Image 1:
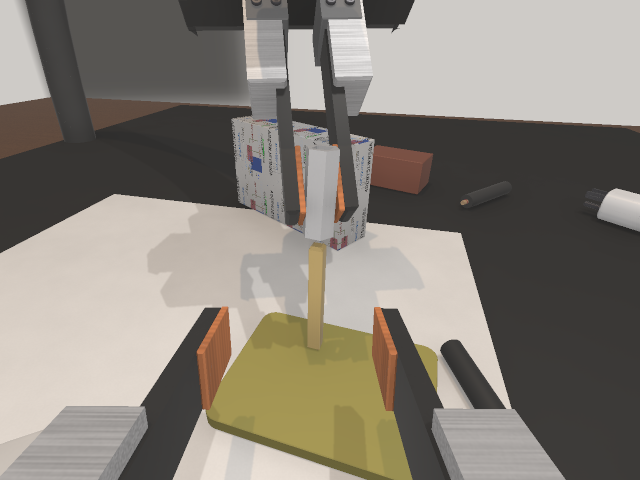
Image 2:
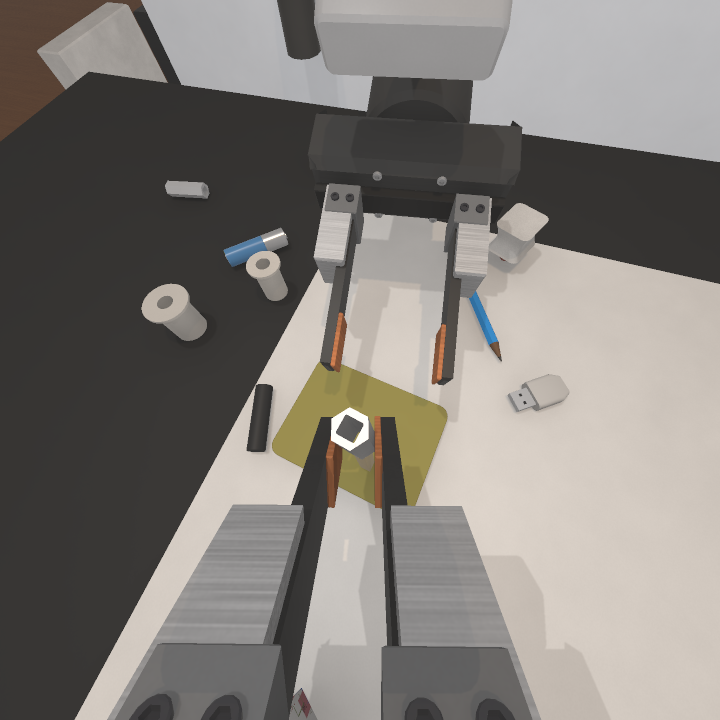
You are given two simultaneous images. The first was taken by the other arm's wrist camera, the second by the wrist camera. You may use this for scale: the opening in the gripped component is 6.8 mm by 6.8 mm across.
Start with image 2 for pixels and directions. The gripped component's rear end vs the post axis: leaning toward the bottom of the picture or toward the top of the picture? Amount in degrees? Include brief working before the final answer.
Lower end at [361, 442]
30 mm back along its center line: [352, 431]
If it were straight, that would be at [356, 426]
The difference has a component of 5.1 px toward the bottom of the picture
At about 3.06 px/mm, that's 5.1 / 3.06 = 1.7 mm
Its rear end leans asin(1.7 / 30) = 3° that way, so its lower end points toward the top of the picture
=> down, 3°
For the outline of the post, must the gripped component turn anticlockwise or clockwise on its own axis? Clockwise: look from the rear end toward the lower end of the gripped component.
anticlockwise
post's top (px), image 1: [317, 244]
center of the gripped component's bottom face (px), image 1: [317, 234]
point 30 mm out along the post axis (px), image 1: [319, 177]
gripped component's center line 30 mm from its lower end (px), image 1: [322, 162]
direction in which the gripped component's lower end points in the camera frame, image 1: [-0.05, 0.90, 0.43]
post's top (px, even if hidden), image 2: [361, 447]
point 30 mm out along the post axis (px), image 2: [355, 433]
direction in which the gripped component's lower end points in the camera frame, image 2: [0.09, 0.37, 0.92]
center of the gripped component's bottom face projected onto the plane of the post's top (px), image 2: [362, 445]
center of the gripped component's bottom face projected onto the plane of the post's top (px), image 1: [317, 246]
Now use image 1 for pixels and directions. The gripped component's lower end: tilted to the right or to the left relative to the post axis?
left
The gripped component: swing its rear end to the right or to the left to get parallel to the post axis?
left
